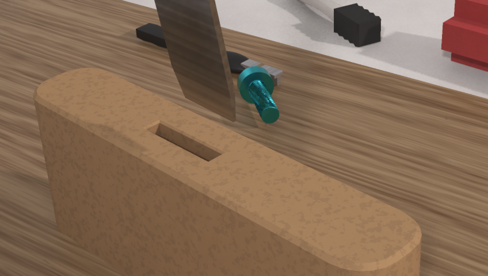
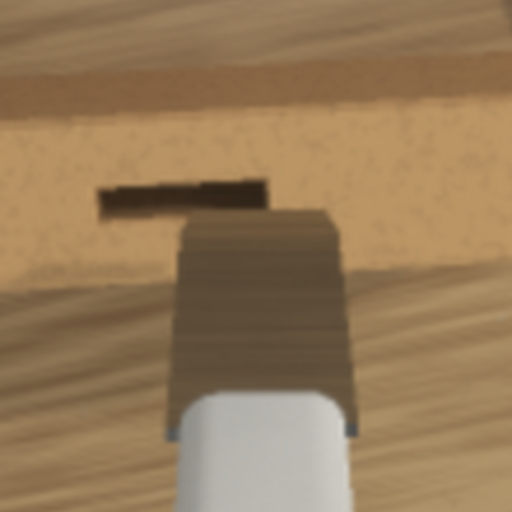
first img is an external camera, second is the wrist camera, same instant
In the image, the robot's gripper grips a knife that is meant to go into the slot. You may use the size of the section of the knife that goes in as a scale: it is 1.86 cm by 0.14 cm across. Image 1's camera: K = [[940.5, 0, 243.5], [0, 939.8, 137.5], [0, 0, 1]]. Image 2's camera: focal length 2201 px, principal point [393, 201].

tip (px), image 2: [258, 212]
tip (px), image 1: [209, 108]
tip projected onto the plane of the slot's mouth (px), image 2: [258, 193]
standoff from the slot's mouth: 11.2 mm
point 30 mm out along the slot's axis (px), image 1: [171, 14]
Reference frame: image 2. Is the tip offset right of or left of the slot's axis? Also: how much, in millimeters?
right, 9.7 mm
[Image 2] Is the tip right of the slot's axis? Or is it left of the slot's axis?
right
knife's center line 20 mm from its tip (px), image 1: [190, 27]
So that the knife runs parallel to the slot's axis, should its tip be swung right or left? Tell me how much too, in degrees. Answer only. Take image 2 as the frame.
0 deg
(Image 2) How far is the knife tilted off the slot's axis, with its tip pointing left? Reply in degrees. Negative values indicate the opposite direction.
0
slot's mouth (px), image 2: [181, 200]
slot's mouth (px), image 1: [182, 139]
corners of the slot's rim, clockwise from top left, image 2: [94, 189], [265, 179], [267, 211], [97, 221]
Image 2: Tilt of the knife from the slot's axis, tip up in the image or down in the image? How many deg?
up, 10 deg
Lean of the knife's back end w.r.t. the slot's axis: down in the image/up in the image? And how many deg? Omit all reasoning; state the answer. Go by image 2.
down, 10 deg
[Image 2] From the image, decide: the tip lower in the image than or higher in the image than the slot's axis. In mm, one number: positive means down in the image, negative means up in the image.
-0.7
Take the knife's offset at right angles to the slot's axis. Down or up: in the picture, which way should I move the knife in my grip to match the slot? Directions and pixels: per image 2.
down
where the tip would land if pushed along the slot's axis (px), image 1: [213, 154]
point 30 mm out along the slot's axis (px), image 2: [173, 254]
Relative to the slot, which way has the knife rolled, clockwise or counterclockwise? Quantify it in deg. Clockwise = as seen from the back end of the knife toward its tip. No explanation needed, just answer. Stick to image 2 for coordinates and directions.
clockwise, 2 deg
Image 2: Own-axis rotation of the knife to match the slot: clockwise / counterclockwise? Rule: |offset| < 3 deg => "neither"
neither
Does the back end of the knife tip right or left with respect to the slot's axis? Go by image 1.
left
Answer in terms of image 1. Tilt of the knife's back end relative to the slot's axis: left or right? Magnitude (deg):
left, 8 deg
